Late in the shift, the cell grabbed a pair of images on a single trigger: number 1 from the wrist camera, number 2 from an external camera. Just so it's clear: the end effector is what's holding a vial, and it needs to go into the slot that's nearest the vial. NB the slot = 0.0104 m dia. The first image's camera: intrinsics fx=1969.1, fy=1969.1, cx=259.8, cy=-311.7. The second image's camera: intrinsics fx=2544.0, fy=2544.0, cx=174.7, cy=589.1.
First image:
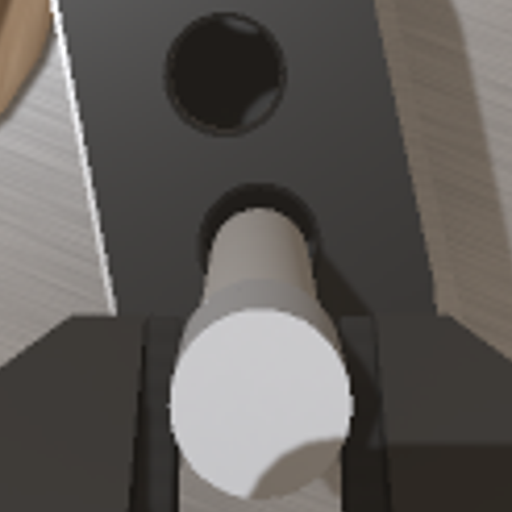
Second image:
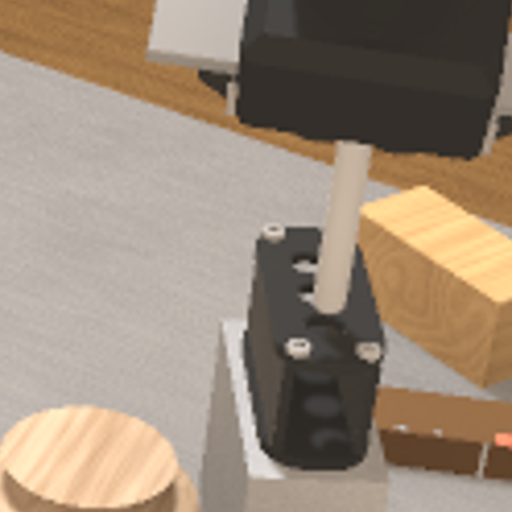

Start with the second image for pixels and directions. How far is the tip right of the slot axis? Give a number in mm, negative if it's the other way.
0.0

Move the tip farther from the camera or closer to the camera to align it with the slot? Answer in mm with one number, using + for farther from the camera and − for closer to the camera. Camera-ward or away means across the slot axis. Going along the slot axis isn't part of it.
0.1

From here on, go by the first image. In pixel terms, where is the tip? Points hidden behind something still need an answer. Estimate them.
(259, 252)

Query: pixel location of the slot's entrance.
(259, 246)

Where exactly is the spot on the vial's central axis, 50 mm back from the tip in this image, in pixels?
(260, 349)

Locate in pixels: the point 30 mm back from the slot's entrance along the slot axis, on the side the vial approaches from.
(259, 294)

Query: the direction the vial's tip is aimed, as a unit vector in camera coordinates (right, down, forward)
[0.00, 0.16, 0.99]

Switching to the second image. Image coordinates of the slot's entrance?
(325, 324)

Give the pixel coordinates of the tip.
(327, 312)

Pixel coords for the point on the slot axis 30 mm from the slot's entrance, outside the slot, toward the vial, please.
(341, 223)

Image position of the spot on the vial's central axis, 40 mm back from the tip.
(350, 174)

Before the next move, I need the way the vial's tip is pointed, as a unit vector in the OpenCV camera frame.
[-0.11, 0.79, 0.60]

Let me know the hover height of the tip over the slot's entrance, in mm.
3.9 mm

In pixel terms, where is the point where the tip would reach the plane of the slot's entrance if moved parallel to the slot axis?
(325, 324)

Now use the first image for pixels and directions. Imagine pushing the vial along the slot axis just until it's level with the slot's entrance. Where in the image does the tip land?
(259, 247)
